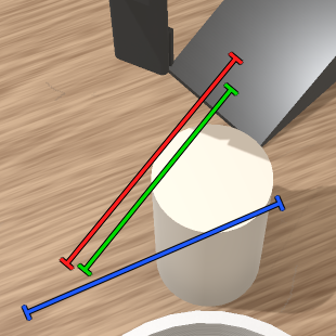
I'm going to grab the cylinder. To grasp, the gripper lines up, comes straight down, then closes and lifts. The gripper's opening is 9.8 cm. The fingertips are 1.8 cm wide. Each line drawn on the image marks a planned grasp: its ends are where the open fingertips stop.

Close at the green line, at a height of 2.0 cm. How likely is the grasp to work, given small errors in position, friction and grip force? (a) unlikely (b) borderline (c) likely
a
